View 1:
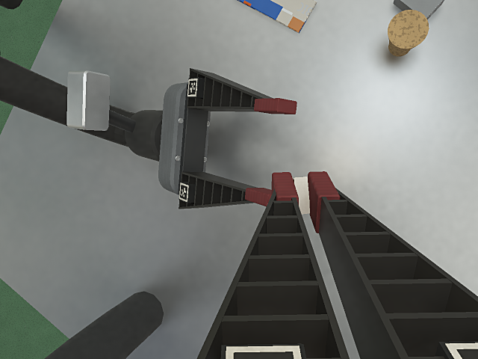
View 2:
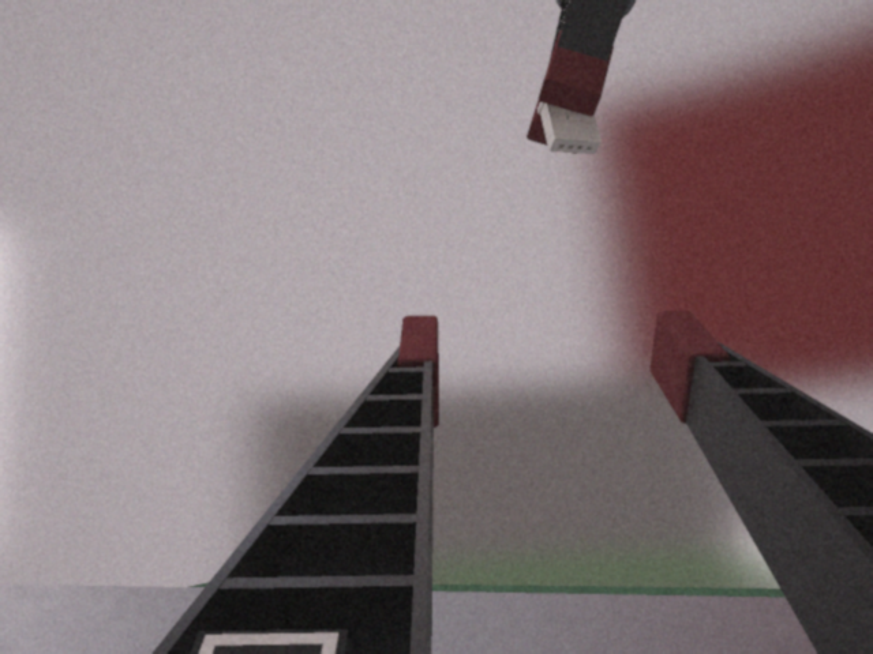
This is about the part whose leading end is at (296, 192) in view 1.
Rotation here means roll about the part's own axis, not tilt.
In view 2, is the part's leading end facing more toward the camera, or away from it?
Toward
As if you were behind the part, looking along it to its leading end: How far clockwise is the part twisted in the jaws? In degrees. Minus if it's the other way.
-4.4
